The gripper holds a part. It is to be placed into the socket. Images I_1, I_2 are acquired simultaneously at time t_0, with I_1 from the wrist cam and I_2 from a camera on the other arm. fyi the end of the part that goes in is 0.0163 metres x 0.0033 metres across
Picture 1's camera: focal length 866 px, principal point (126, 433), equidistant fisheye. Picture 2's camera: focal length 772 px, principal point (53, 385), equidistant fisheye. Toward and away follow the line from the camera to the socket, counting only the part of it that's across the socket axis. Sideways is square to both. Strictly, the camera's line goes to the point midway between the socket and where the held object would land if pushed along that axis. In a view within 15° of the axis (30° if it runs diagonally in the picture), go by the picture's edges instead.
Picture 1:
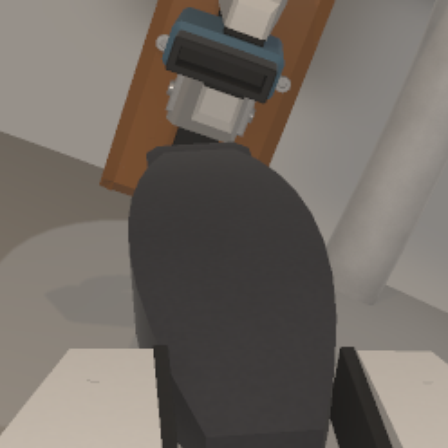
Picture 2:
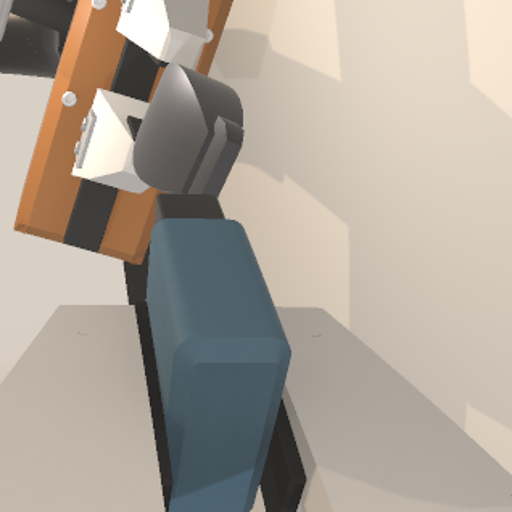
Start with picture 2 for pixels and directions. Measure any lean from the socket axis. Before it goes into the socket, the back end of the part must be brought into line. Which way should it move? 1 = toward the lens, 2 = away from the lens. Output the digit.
1
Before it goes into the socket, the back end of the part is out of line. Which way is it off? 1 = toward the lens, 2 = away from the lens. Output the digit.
2
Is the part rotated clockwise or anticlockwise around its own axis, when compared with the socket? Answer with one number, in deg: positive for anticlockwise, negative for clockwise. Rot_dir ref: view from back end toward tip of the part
21
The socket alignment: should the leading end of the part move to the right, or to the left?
Left
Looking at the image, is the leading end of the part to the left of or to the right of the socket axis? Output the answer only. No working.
Right
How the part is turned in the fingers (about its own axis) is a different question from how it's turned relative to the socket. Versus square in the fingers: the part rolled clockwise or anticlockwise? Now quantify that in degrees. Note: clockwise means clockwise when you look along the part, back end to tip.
Anticlockwise, 5°
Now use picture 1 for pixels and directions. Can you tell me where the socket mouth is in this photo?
(220, 70)
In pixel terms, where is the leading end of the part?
(195, 151)
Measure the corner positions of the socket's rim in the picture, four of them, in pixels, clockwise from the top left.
(181, 45), (267, 76), (260, 94), (174, 64)
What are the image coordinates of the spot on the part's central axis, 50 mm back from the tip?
(233, 311)
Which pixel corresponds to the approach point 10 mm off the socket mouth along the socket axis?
(218, 81)
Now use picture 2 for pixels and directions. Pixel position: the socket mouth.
(180, 266)
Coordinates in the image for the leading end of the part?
(217, 180)
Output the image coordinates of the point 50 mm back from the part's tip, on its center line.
(176, 119)
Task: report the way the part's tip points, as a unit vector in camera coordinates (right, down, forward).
[-0.03, 0.50, -0.86]
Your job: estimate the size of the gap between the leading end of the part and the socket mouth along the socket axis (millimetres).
25.2 mm
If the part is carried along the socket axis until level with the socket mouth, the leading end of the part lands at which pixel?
(251, 268)
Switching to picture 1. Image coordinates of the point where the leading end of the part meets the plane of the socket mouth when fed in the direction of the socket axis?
(205, 112)
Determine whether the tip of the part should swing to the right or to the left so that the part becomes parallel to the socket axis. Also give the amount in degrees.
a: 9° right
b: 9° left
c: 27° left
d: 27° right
a
